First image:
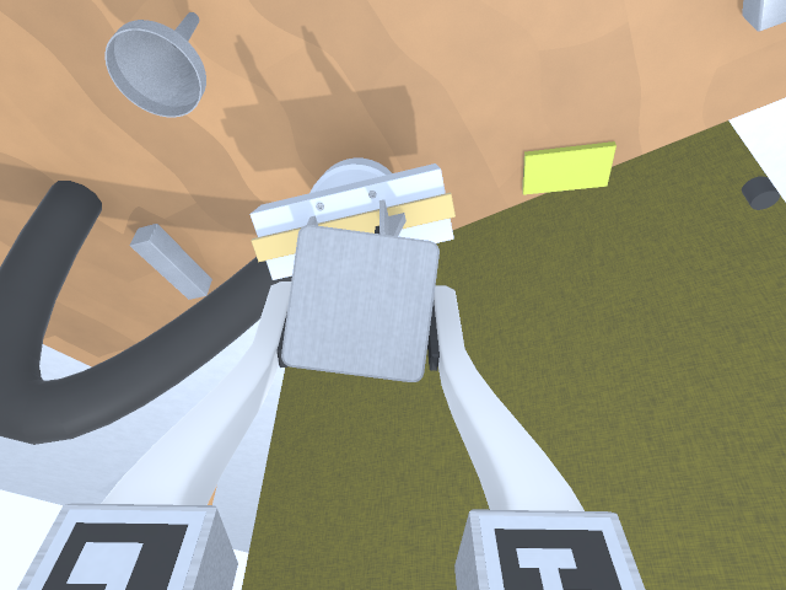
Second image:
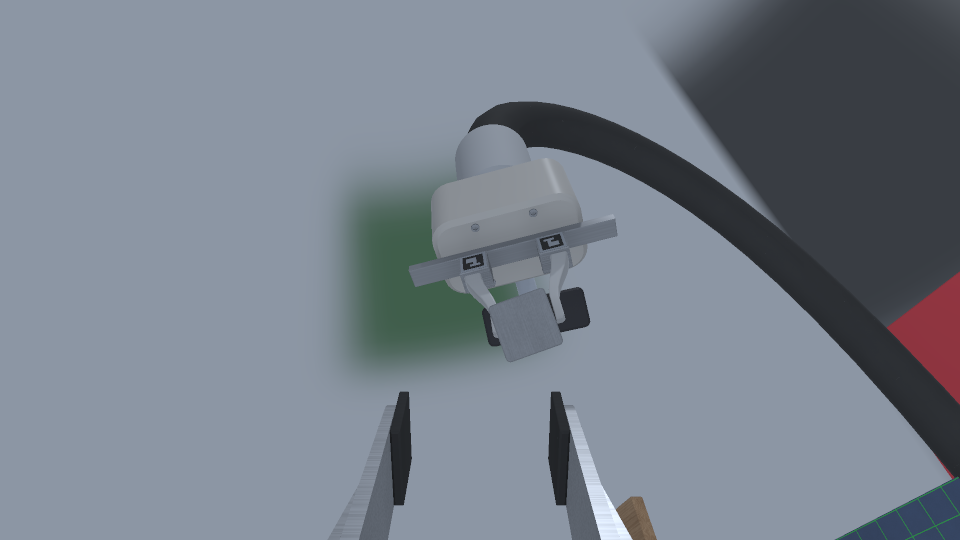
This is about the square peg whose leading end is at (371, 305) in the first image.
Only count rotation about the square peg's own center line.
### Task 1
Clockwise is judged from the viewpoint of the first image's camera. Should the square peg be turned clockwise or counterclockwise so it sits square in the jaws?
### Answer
Counterclockwise
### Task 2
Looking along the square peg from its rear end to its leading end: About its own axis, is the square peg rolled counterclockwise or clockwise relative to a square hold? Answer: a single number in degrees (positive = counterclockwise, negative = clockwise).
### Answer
-6.0
